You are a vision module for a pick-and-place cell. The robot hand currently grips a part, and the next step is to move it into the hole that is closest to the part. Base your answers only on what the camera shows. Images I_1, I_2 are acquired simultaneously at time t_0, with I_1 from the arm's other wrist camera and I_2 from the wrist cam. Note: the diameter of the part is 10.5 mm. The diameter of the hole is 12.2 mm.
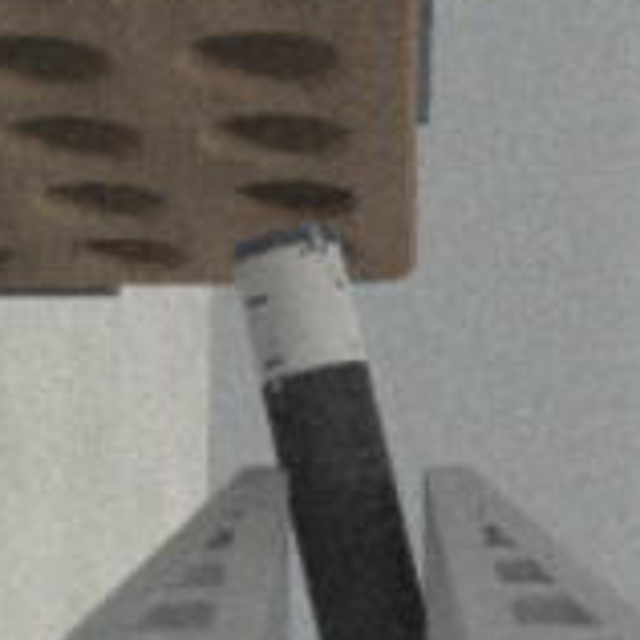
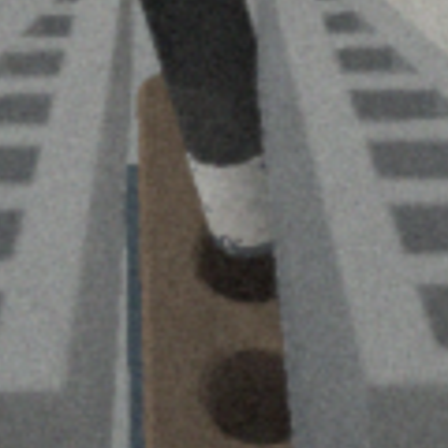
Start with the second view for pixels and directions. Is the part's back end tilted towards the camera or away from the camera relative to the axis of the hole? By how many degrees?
away, 3°
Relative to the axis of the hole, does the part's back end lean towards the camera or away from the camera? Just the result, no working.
away
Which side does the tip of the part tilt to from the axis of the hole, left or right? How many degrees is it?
right, 13°
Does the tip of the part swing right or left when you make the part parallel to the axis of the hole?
left
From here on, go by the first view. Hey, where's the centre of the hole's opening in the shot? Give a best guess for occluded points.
(289, 202)
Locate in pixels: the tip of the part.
(281, 239)
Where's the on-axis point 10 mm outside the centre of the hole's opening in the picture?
(289, 302)
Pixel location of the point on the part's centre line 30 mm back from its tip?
(352, 540)
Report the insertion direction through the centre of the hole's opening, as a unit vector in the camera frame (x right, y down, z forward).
[-0.02, -0.97, 0.23]
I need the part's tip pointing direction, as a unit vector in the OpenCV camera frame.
[-0.23, -0.96, 0.16]
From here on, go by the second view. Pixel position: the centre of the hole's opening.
(251, 255)
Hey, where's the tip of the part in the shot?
(258, 223)
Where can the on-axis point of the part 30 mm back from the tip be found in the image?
(198, 17)
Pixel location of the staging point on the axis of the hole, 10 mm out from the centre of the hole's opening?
(253, 193)
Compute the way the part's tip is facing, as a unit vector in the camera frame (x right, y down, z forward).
[0.20, 0.82, 0.53]
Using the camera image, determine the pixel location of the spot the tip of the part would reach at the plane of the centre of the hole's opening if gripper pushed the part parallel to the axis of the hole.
(257, 242)
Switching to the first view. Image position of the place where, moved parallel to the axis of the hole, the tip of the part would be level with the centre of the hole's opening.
(281, 208)
